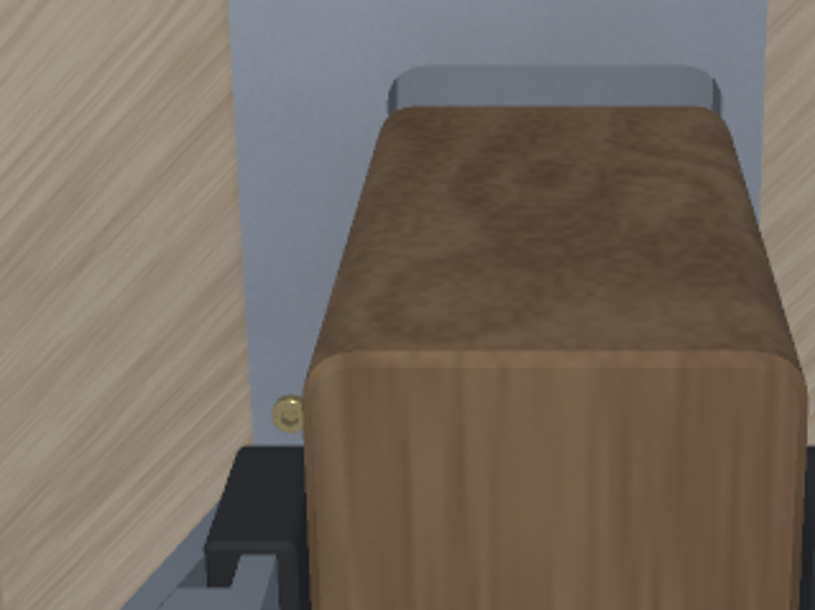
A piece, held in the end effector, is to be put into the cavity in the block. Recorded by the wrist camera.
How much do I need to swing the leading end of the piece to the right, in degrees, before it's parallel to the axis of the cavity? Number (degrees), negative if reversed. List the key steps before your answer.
Leading end at [554, 264]
50 mm back along its center line: [555, 512]
If it were straight, that would be at [554, 512]
The difference has a component of 0.4 px to the right
At about 10.95 px/mm, that's 0.4 / 10.95 = 0.0 mm
Its tail end leans asin(0.0 / 50) = 0° that way
So: 0
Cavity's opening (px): [554, 221]
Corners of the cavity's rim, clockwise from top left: [386, 65], [723, 65], [714, 368], [395, 368]
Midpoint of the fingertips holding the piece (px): [555, 500]
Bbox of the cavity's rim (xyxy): [386, 65, 723, 368]
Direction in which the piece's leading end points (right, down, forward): [0.00, -0.25, 0.97]
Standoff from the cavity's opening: 12.6 mm
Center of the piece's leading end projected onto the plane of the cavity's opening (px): [554, 221]
